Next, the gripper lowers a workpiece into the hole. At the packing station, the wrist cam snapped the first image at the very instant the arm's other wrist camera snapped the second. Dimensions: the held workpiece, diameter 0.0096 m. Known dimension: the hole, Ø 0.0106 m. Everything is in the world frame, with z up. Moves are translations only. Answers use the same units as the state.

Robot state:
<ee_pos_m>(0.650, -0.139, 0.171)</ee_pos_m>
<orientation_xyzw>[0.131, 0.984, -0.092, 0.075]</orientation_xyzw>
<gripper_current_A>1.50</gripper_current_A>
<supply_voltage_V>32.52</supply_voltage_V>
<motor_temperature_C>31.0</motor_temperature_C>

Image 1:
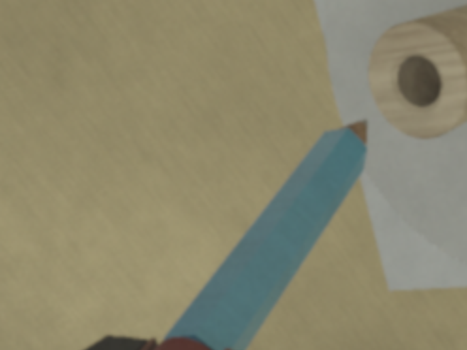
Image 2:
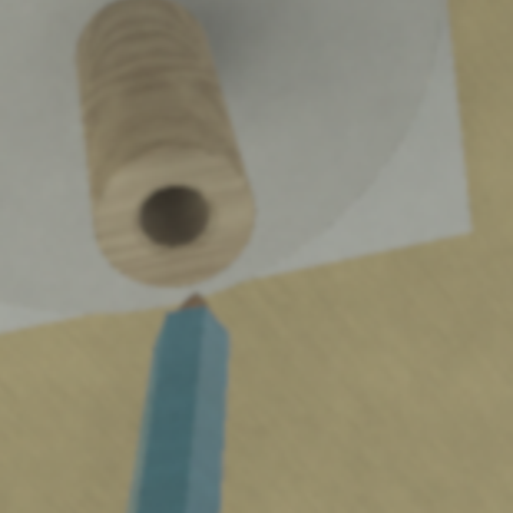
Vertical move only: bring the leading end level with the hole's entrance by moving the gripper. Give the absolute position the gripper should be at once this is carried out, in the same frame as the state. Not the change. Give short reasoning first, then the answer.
Now at (0.650, -0.139, 0.171)
Move by (0.000, 0.000, -0.025)
x: 0.650 + 0.000 = 0.650
y: -0.139 + 0.000 = -0.139
z: 0.171 - 0.025 = 0.146
So: (0.650, -0.139, 0.146)
